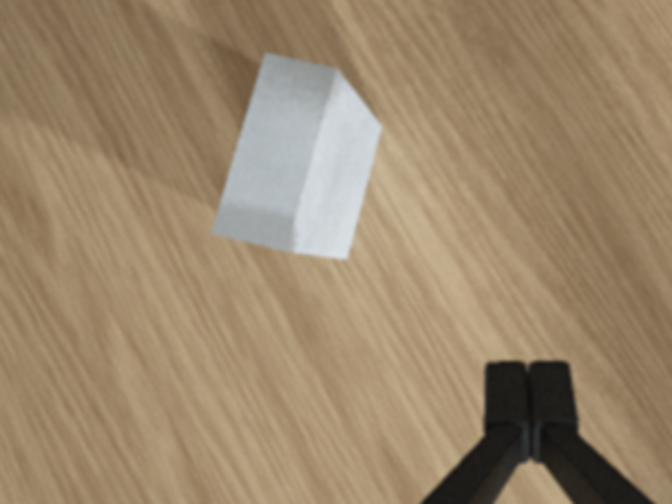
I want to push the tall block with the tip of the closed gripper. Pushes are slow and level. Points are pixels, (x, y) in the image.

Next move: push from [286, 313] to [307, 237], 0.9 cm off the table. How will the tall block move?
It slides along with almost no turn.
